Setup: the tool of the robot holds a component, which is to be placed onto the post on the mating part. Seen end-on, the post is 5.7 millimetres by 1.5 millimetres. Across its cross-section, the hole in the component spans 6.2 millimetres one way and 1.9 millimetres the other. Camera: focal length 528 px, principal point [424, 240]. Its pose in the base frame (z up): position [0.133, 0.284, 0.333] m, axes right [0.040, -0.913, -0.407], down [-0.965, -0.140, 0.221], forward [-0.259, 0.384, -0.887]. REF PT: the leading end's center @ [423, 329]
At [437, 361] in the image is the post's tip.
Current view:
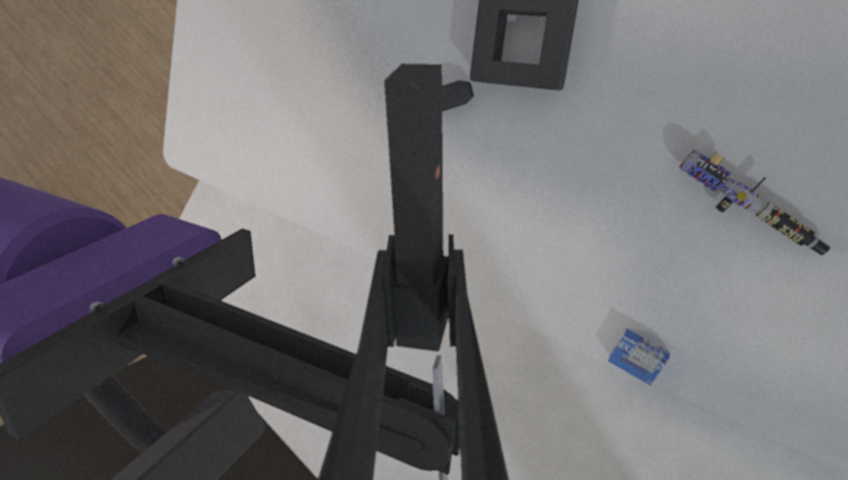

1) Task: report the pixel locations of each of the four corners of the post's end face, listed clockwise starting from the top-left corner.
[436, 354], [441, 355], [437, 369], [432, 368]

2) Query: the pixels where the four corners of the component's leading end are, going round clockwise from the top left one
[409, 308], [449, 313], [439, 353], [394, 347]

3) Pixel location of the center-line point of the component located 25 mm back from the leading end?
[420, 249]

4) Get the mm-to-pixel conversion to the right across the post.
3.7

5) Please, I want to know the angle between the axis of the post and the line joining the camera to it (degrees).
50°

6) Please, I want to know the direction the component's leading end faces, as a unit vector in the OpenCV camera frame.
[0.03, 0.85, 0.52]

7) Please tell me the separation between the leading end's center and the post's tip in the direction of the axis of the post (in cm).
0.98 cm

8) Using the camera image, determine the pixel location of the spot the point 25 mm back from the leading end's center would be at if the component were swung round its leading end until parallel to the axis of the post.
[417, 246]

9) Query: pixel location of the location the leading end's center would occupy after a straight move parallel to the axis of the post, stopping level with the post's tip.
[425, 358]

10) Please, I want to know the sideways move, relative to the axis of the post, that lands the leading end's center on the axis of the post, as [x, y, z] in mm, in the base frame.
[0.0, -3.4, 0.0]

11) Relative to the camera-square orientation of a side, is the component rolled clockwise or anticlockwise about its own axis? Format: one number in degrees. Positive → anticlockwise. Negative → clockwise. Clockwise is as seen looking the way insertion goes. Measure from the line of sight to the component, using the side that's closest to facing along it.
-13

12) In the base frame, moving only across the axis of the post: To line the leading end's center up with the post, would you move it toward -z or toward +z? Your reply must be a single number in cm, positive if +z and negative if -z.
0.00

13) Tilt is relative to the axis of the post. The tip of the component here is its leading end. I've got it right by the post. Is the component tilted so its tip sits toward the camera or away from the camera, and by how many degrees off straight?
Tip away from the camera, 4°

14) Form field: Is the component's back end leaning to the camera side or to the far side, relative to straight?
The back end leans 4° to the camera side.

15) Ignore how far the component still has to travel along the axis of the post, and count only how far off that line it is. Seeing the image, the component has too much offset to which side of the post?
The left

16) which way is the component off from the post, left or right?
left

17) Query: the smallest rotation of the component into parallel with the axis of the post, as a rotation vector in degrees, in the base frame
[-1, 3, 3]

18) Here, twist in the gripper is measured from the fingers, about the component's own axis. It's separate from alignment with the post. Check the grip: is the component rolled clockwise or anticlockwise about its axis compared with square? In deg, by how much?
Clockwise, 11°

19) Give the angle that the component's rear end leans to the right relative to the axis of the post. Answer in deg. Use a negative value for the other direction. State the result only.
1

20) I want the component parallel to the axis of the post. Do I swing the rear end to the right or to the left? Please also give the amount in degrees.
Left, 1°

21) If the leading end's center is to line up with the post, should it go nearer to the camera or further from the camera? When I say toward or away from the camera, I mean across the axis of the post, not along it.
Nearer
